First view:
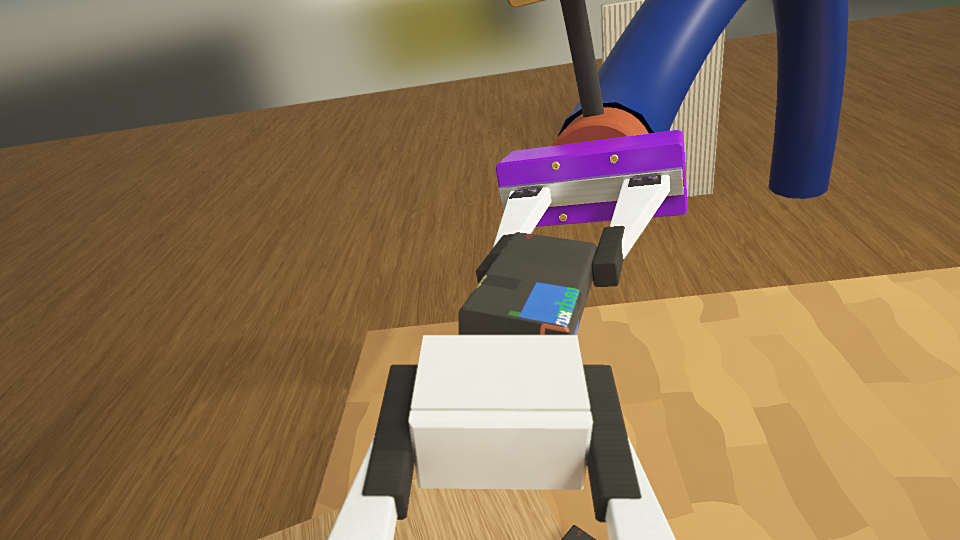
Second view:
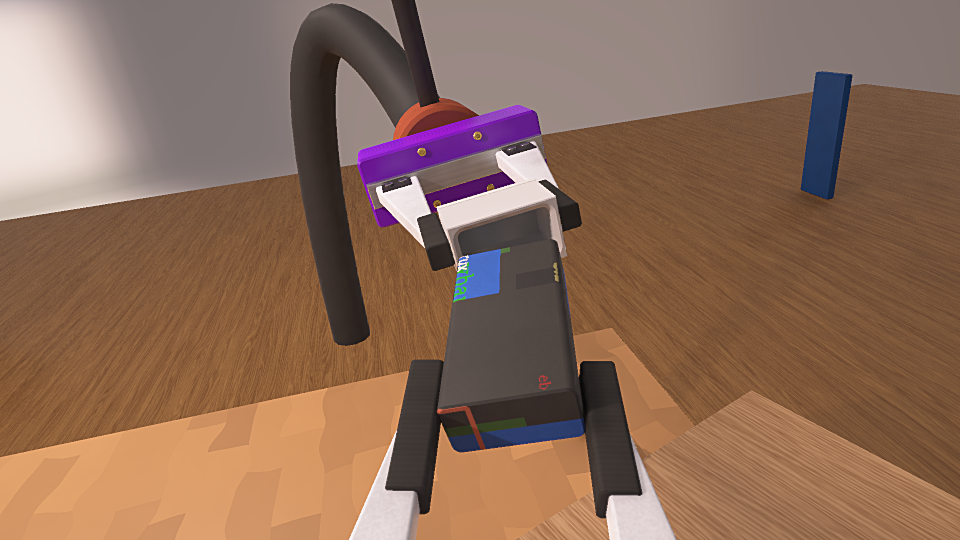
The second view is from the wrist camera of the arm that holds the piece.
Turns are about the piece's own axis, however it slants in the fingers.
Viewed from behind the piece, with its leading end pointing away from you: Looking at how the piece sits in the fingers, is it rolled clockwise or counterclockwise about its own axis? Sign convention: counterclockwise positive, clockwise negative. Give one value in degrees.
13

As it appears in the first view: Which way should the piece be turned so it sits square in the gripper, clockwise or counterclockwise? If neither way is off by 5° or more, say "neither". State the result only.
counterclockwise

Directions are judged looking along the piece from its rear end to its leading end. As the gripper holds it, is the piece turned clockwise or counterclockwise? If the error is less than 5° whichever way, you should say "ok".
counterclockwise
